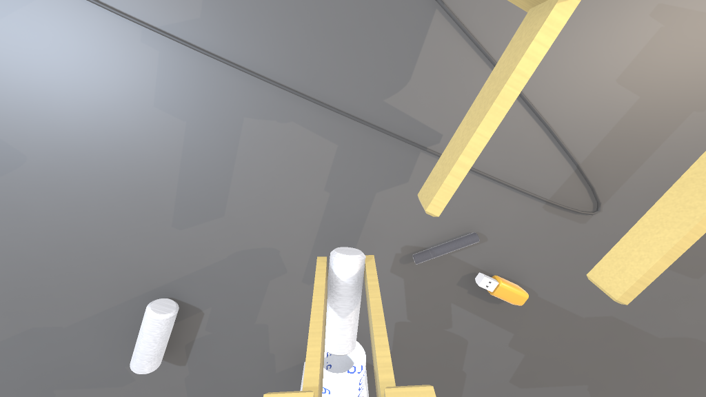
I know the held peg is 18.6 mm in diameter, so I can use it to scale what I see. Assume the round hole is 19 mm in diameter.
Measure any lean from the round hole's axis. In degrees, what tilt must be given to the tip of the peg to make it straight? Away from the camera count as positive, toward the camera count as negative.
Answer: +11.7°
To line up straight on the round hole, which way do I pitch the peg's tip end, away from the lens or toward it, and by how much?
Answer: Away from the lens, 11.7°
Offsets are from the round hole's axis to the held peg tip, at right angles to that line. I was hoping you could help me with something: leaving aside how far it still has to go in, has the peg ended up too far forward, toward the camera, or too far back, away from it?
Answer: back
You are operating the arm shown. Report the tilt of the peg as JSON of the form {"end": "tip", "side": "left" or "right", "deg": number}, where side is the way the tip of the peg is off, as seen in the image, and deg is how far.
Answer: {"end": "tip", "side": "left", "deg": 3.7}
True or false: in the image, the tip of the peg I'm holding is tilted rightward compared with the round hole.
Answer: False
